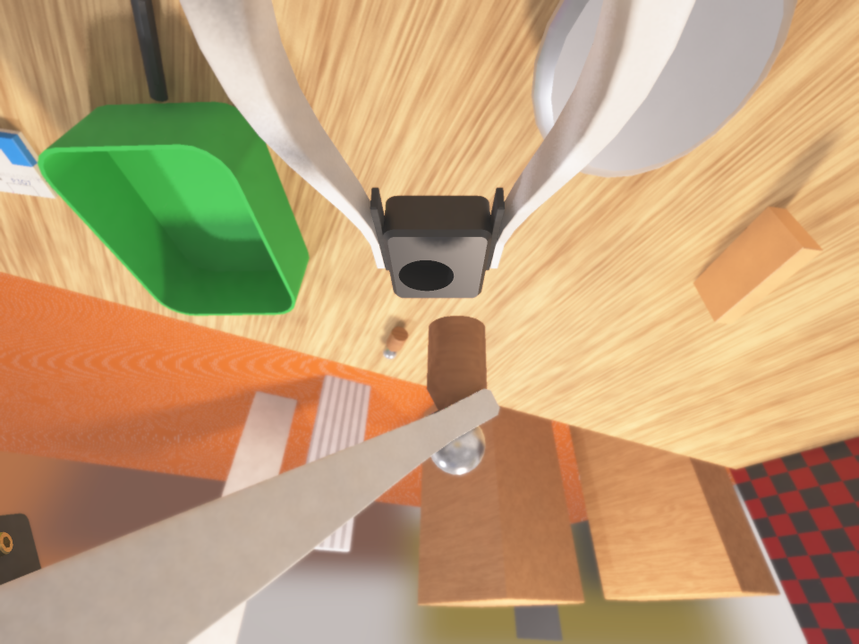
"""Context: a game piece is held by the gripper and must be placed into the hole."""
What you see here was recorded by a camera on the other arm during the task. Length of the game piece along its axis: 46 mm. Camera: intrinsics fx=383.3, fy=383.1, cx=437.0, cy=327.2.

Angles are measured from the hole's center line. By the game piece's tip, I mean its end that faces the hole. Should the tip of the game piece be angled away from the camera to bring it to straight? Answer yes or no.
yes

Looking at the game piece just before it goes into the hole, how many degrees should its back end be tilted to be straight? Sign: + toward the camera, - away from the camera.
+3°

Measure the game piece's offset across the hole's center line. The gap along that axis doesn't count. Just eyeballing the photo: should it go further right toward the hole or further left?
It should go further left.

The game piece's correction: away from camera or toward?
Away from the camera.

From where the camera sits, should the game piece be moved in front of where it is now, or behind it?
behind

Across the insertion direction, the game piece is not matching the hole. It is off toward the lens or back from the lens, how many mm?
Toward the lens, 5 mm.
